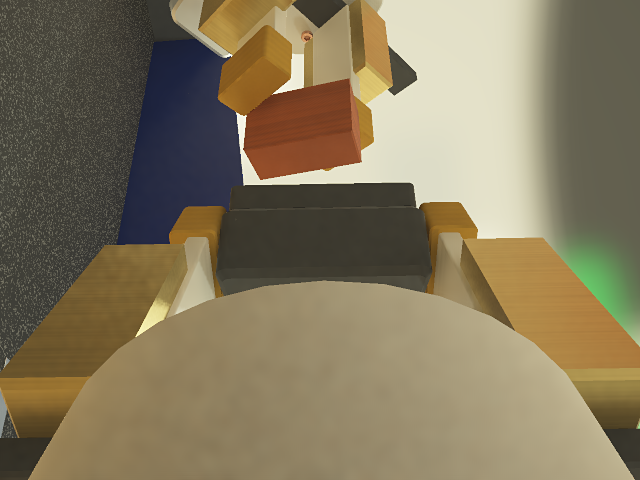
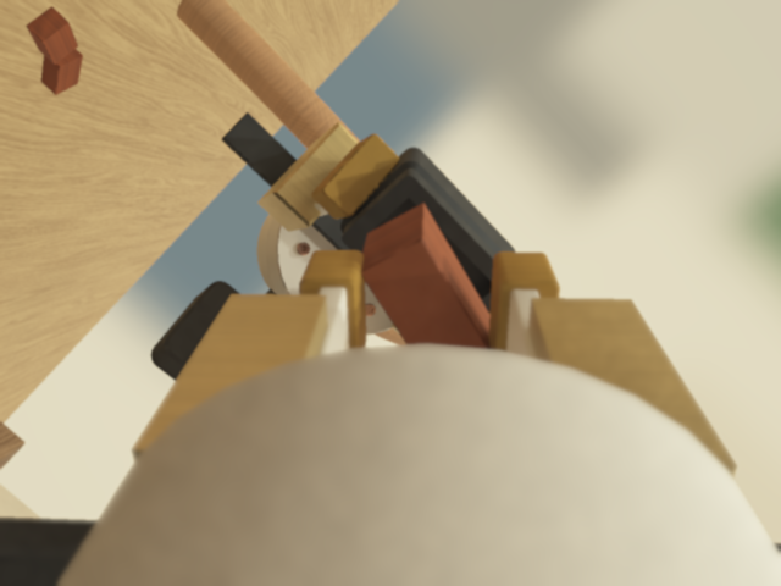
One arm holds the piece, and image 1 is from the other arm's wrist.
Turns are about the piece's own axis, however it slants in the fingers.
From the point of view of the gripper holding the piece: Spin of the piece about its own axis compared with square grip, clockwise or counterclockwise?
counterclockwise
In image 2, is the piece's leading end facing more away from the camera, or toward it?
away
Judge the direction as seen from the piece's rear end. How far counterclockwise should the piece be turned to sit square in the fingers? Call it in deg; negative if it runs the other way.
-29.9
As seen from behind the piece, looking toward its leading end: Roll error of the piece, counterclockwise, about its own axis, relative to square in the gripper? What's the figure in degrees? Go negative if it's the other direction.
29.9
